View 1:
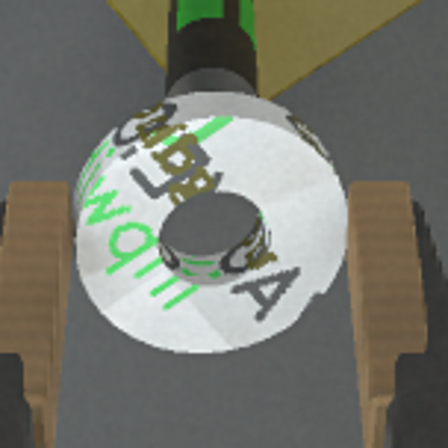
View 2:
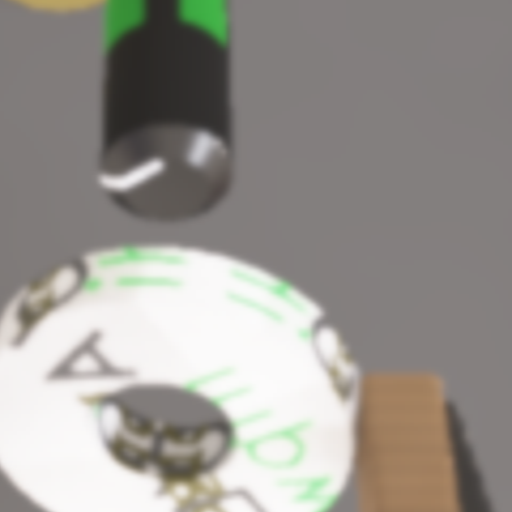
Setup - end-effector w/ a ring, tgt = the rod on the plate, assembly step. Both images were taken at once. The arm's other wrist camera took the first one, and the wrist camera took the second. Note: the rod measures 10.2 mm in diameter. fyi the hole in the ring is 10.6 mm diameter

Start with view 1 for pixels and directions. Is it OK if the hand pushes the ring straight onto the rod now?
Not yet. Swing the ring's back end 8.2° left, pivoting on its leading end. Shift the ring 0.6 mm right. Then guide it straight on.
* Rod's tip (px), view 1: (211, 118)
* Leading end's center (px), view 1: (205, 209)
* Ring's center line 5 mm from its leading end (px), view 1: (213, 237)
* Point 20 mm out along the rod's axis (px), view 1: (212, 216)
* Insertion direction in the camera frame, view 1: [0.00, -0.48, 0.88]
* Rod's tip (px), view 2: (166, 189)
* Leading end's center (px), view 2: (175, 377)
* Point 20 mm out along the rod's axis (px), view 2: (166, 384)
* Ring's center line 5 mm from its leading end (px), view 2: (165, 429)
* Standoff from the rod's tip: 19.1 mm
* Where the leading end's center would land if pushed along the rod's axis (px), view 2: (175, 191)
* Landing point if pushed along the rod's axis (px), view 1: (205, 116)
